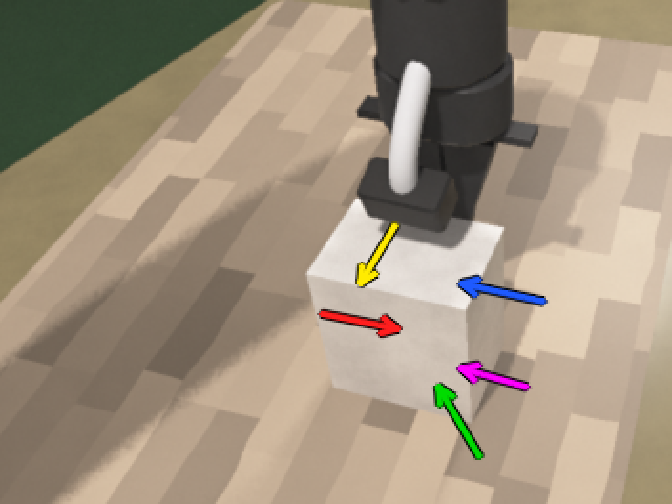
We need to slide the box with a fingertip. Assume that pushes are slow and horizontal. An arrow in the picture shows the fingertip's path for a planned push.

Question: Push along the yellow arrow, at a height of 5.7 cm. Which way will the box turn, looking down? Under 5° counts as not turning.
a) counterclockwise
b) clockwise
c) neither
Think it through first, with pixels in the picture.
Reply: The push goes from (395, 225) to (360, 282).
In the picture, it goes mostly down.
The center of mass is at (414, 311). Projected to the push's height, it's at (413, 302).
The push's line passes left of the center of mass.
Pushing down, left of the center of mass, turns it counterclockwise.
Answer: a
